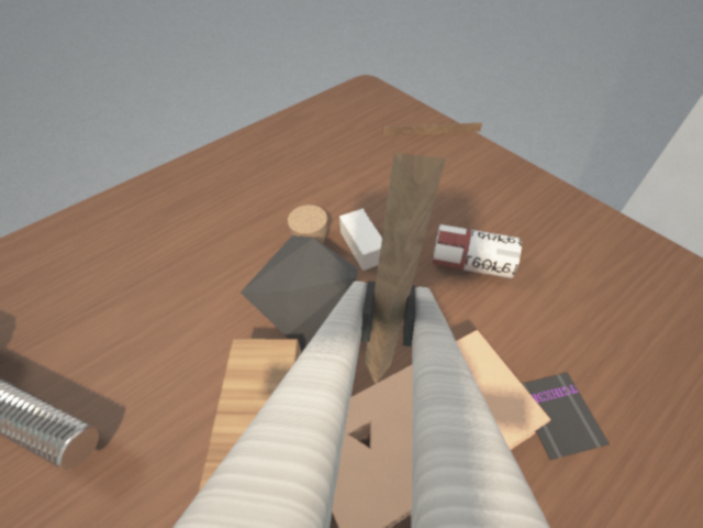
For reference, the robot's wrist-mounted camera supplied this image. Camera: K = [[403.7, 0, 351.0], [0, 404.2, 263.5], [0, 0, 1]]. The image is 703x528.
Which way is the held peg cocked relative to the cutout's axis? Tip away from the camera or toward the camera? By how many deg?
0°
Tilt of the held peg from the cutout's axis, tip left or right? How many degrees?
4° left
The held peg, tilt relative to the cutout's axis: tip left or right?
left
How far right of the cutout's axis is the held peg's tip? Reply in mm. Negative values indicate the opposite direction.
4.7
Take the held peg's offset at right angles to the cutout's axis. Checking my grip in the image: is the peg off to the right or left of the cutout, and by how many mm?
Right, 4.7 mm
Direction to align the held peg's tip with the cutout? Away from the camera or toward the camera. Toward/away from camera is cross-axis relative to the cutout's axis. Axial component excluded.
toward
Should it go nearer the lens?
Yes
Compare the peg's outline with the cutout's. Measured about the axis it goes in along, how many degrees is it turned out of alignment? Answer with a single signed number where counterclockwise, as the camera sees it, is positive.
-35 degrees
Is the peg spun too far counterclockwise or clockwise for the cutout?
Clockwise
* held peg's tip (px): (377, 369)
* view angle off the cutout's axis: 15°
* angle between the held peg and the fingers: 69°
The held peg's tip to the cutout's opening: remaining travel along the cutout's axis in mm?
Hard to tell from nearly end-on: probably 45 to 64 mm. A look from the side would help.
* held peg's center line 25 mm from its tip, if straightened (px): (378, 335)
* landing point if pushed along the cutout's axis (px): (374, 414)
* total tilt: 4°
